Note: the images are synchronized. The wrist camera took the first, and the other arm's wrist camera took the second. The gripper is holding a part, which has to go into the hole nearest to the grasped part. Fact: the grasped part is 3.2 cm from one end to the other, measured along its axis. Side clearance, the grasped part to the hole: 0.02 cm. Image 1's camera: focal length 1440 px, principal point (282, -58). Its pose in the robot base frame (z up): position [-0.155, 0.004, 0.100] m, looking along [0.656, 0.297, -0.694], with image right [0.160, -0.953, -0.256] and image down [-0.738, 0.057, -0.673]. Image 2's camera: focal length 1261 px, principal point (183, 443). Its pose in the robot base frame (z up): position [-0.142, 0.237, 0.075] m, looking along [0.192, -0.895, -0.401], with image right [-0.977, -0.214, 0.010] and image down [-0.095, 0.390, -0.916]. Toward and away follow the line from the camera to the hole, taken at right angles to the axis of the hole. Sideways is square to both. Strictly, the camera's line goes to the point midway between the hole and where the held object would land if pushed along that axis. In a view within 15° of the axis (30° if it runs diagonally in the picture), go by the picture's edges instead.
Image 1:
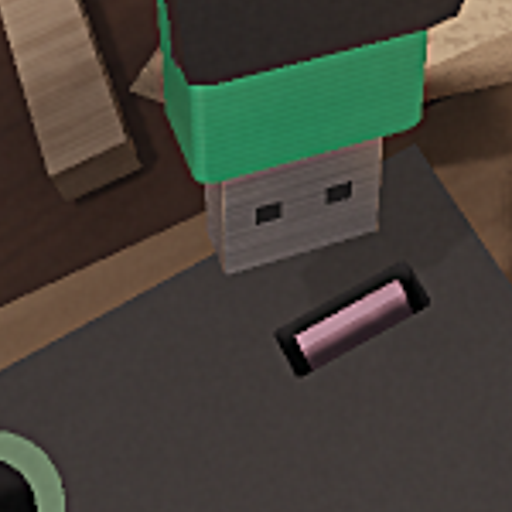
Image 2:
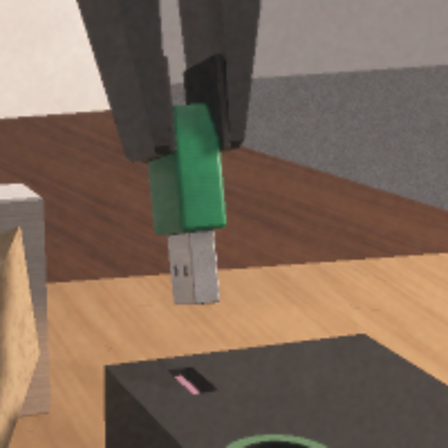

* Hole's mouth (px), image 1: (352, 317)
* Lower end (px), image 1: (292, 231)
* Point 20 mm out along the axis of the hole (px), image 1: (290, 180)
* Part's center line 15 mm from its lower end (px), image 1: (293, 88)
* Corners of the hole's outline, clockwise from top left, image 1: (272, 331), (404, 258), (433, 303), (297, 380)
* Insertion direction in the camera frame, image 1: [0.26, 0.67, 0.69]
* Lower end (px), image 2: (196, 303)
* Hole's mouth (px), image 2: (192, 380)
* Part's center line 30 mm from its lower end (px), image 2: (179, 122)
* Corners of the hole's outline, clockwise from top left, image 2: (166, 370), (192, 366), (219, 390), (192, 394)
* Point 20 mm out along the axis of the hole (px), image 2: (193, 269)
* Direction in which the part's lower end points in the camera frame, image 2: [0.10, 0.98, 0.15]
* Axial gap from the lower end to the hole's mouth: 14.4 mm
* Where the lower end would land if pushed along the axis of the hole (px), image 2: (195, 382)
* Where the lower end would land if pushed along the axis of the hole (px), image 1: (336, 326)

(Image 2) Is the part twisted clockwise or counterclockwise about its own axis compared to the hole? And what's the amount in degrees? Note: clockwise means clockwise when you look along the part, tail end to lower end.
Clockwise, 3°

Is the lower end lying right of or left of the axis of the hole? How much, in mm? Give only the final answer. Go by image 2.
Right, 0.5 mm

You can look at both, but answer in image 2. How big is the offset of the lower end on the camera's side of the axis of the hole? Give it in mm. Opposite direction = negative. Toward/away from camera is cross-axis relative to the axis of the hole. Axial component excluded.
1.3

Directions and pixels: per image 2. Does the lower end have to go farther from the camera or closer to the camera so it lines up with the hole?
Farther

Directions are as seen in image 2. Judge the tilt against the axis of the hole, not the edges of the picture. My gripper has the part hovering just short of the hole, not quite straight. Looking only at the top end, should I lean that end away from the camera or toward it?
Toward the camera.

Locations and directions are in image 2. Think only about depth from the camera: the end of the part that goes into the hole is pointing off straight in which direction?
Toward the camera

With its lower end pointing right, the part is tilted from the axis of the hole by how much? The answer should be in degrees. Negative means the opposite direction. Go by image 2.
6
